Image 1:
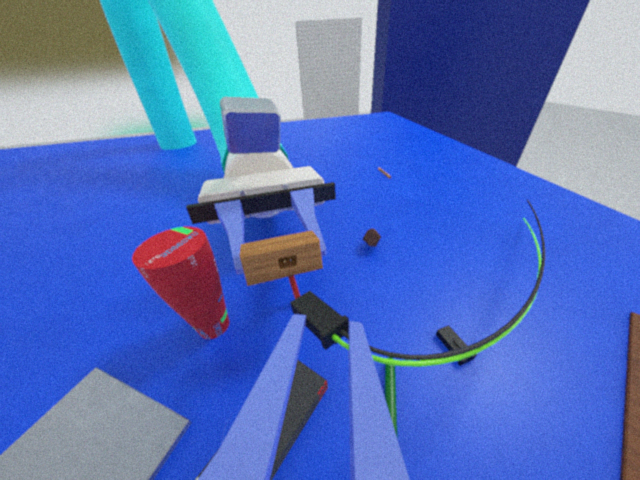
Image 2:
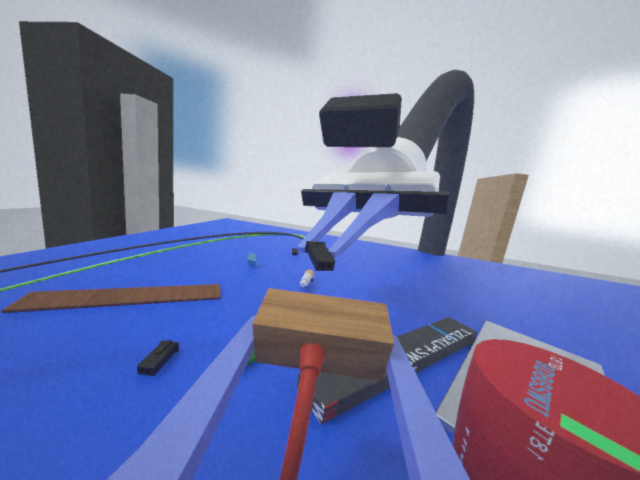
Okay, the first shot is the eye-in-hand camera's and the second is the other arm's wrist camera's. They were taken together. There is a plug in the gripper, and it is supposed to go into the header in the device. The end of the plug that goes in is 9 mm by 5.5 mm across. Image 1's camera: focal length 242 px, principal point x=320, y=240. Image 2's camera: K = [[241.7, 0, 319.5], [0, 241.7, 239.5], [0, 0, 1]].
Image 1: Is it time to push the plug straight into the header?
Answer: Not yet. Swing the plug's rear end 20 degrees left and 7 degrees towards the camera, pivoting on its leading end. Twist it 5 degrees clockwise, as seen from its rear end. Move the plug 2 mm towards the camera. Then guide it straight in.
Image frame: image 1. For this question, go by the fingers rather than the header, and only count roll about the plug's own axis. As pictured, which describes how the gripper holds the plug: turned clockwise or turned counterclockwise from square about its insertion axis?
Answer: It's held turned counterclockwise from square.
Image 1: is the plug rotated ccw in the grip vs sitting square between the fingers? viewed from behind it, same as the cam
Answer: yes
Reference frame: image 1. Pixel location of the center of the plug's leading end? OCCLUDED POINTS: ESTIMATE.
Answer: x=300, y=301
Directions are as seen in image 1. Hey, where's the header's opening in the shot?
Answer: x=288, y=262
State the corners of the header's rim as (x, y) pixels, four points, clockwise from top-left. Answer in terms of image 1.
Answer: x=277, y=258, x=296, y=254, x=298, y=265, x=279, y=269
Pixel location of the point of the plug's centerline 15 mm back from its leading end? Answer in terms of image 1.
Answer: x=325, y=323
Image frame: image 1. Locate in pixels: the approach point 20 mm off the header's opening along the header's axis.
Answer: x=295, y=281
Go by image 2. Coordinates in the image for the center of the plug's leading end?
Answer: x=325, y=266
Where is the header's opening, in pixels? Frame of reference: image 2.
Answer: x=318, y=311
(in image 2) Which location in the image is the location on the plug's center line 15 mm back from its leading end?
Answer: x=317, y=251
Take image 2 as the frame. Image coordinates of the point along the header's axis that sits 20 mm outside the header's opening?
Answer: x=324, y=277
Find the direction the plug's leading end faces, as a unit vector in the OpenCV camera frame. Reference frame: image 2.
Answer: [0.26, 0.41, -0.87]
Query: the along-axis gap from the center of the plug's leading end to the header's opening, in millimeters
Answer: 32
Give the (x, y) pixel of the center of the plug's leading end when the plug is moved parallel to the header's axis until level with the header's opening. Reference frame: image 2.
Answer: x=318, y=316
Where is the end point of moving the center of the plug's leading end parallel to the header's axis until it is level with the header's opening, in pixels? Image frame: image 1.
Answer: x=288, y=265
